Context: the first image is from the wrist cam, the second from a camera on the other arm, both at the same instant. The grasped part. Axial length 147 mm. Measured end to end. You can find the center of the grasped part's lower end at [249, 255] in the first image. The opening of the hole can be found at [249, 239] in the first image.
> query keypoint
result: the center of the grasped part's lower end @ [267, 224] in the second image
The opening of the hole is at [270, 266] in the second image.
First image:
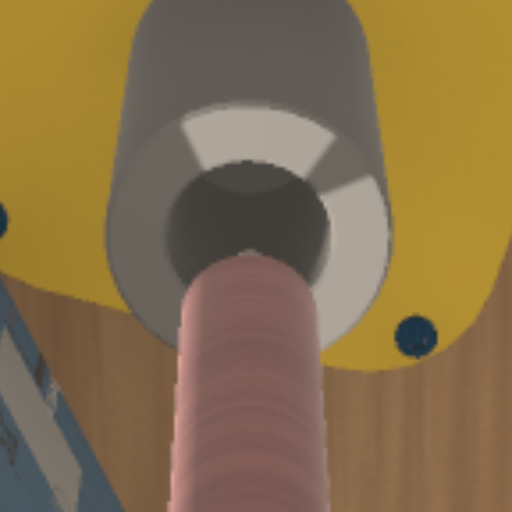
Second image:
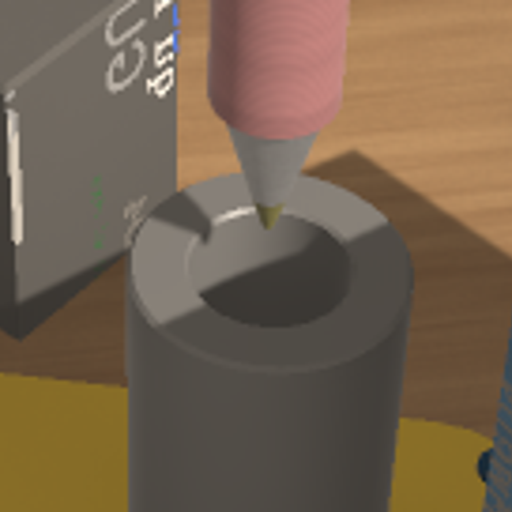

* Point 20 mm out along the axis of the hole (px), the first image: [248, 349]
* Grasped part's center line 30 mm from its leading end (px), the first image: [249, 436]
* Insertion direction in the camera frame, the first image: [0.00, -0.37, 0.93]
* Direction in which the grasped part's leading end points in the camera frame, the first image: [0.00, -0.37, 0.93]
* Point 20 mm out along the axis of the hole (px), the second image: [282, 38]
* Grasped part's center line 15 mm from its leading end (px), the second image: [276, 51]
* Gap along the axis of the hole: 3.9 mm
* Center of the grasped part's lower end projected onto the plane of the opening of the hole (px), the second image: [265, 266]
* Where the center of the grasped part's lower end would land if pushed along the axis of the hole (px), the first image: [249, 235]
